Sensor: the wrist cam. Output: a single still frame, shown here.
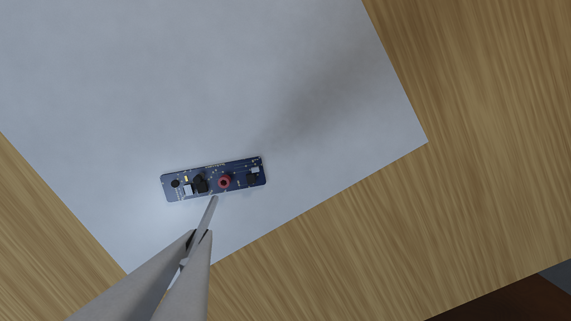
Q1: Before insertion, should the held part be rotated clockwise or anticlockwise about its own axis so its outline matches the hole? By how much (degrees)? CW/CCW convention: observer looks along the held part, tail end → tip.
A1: Can't tell exactly from this view: somewhere between 6.0° clockwise and 32.0° anticlockwise. I'd look again from closer, or from another side.

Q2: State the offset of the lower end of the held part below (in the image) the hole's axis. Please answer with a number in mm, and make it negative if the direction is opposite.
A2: 0.4

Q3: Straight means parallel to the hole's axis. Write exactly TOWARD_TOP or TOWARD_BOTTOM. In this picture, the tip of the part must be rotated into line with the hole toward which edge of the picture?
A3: TOWARD_BOTTOM

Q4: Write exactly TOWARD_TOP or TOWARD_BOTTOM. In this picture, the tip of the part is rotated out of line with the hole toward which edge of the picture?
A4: TOWARD_TOP

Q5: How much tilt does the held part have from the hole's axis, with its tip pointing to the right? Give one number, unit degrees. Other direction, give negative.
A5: -2.7

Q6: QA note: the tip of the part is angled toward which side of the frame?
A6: Left

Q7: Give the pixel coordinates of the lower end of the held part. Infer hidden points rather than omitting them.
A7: (215, 197)

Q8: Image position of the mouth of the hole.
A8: (223, 182)

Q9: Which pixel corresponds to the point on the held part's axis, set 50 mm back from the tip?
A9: (197, 239)

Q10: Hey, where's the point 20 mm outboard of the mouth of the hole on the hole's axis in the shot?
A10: (218, 191)

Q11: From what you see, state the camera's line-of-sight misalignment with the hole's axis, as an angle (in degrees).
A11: 22.2°

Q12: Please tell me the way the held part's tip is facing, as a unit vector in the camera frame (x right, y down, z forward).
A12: [-0.06, -0.29, 0.96]

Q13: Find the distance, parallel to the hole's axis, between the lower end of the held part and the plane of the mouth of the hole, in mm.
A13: 32.5 mm

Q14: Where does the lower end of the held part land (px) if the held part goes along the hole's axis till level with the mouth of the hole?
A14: (224, 183)
